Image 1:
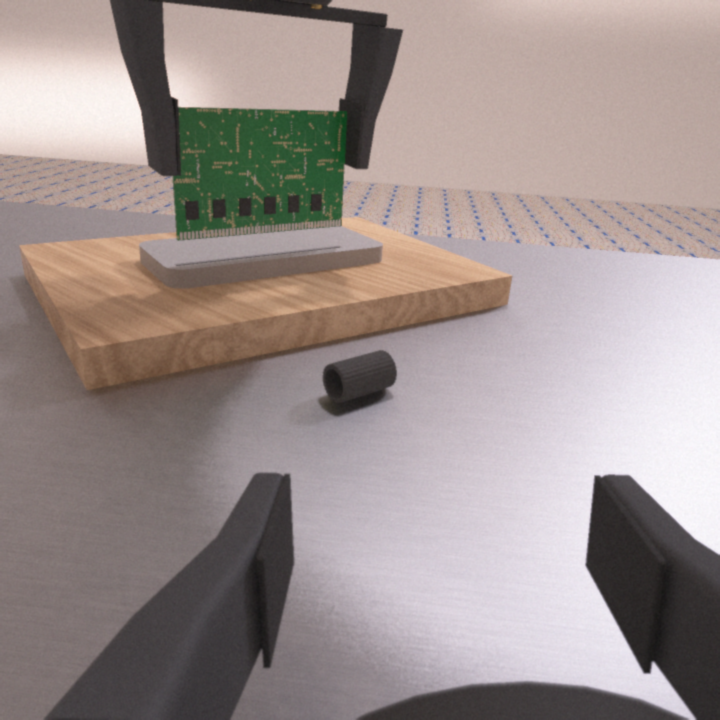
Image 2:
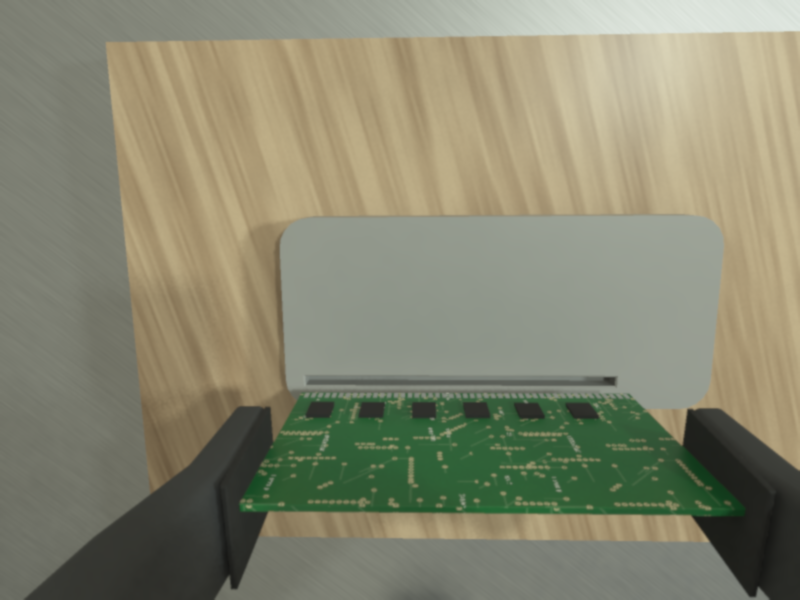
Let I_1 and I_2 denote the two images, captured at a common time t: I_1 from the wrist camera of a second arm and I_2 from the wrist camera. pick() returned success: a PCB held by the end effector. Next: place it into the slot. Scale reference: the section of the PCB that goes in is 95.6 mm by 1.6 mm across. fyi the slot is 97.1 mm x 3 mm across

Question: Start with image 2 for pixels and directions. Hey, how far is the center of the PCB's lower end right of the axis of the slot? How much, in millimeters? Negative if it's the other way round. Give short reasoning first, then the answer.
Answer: Leading end at [463, 395], slot at [459, 381]
Gap along the axis ≈ 12.2 mm
Pushed straight in, it lands at [461, 381]
Its miss has a component of 1.7 px right
Scale that way ≈ 3.2 px/mm
Offset = 1.7 / 3.2 = 0.5 mm
Answer: 0.5
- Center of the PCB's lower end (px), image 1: [265, 232]
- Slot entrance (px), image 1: [264, 255]
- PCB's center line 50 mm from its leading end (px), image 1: [264, 133]
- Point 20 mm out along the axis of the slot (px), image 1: [264, 218]
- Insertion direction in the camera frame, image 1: [-0.06, 0.90, 0.42]
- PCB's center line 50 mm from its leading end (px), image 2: [482, 480]
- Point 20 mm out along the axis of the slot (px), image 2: [464, 405]
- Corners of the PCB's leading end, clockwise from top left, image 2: [309, 392], [620, 393], [620, 398], [310, 397]
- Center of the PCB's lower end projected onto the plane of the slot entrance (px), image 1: [265, 255]
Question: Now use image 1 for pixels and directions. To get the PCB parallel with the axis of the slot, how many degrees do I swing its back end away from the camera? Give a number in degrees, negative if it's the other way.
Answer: 0
